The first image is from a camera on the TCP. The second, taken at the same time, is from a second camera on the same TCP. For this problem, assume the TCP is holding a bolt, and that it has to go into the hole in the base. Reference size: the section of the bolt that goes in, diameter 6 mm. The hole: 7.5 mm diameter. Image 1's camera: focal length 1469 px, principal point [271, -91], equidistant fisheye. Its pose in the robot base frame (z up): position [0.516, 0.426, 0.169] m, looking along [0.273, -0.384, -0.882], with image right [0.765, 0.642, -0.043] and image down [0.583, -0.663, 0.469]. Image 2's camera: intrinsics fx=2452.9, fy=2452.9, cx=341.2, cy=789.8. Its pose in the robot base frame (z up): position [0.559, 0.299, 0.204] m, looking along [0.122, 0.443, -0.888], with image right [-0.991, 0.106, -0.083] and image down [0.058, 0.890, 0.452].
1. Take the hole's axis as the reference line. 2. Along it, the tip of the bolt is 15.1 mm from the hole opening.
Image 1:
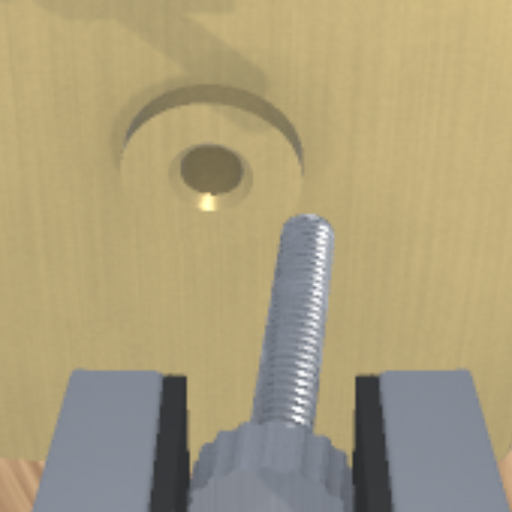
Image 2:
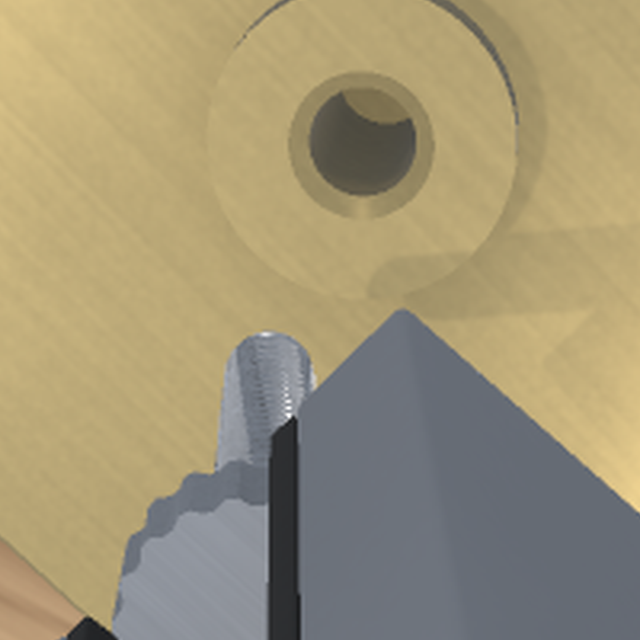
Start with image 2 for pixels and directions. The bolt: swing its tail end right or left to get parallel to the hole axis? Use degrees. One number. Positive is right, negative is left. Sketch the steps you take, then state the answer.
Tip at [269, 373]
30 mm back along its center line: [259, 541]
If it were straight, that would be at [210, 536]
The difference has a component of 48.8 px right
At about 18.01 px/mm, that's 48.8 / 18.01 = 2.7 mm
Its tail end leans asin(2.7 / 30) = 5° that way, so its tip points left
=> -5

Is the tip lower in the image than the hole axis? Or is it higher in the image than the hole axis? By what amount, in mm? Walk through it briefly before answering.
Tip at [269, 373], hole at [361, 146]
Gap along the axis ≈ 15.1 mm
Pushed straight in, it lands at [293, 309]
Its miss has a component of 164.6 px down in the image
Scale that way ≈ 14.14 px/mm
Offset = 164.6 / 14.14 = 11.6 mm
=> 11.6 mm lower

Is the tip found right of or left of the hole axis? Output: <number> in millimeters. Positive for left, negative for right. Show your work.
Tip at [269, 373], hole at [361, 146]
Gap along the axis ≈ 15.1 mm
Pushed straight in, it lands at [293, 309]
Its miss has a component of 68.8 px left
Scale that way ≈ 14.16 px/mm
Offset = 68.8 / 14.16 = 4.9 mm
=> 4.9
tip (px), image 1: [308, 234]
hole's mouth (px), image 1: [210, 177]
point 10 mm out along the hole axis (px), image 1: [204, 232]
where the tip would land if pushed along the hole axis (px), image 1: [311, 149]
